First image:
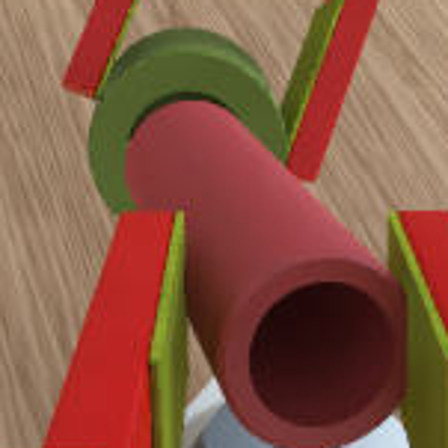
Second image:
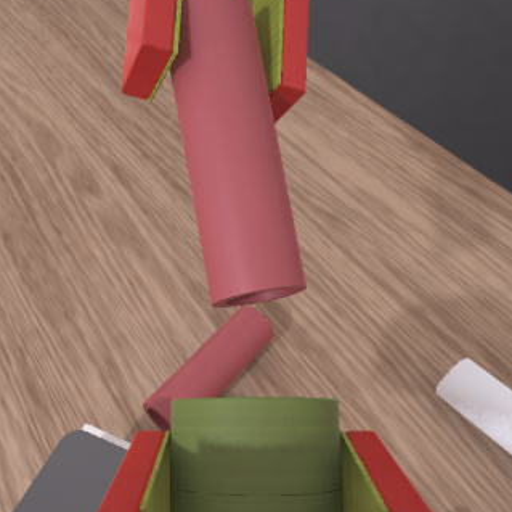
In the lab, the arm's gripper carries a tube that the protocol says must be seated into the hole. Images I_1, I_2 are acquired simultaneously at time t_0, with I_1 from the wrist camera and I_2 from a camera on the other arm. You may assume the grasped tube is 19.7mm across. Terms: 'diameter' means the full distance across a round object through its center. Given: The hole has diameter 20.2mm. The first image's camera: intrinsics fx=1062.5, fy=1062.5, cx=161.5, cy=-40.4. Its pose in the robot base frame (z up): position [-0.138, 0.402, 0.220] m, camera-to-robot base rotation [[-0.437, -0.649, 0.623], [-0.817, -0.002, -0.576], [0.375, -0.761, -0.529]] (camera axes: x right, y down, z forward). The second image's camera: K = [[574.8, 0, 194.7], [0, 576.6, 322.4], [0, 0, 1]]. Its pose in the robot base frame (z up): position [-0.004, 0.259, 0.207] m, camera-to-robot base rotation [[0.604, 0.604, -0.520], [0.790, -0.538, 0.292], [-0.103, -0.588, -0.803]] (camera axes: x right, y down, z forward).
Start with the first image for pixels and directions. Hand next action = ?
Tilt the tube's tail end 10° to the left, pivoting on its leading end. Shift the tube 3.6 mm further from the camera. Then guide it straight in.

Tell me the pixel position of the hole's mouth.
[187, 149]

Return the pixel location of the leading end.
[189, 164]

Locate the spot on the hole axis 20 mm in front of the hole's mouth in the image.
[189, 186]

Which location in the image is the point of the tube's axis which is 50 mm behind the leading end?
[285, 302]

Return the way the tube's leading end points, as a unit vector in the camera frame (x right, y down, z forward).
[-0.17, -0.10, 0.98]

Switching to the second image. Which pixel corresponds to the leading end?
[258, 297]

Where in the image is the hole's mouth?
[253, 400]

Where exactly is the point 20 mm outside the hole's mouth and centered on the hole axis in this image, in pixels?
[251, 304]

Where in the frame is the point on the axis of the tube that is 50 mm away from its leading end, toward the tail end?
[216, 69]

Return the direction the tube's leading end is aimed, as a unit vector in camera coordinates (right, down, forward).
[0.17, 0.98, -0.10]

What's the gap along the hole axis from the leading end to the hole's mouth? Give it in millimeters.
20.8 mm

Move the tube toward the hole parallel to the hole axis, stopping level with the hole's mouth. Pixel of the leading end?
[260, 399]

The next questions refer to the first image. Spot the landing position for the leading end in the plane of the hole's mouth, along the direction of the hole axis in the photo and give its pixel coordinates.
[187, 128]
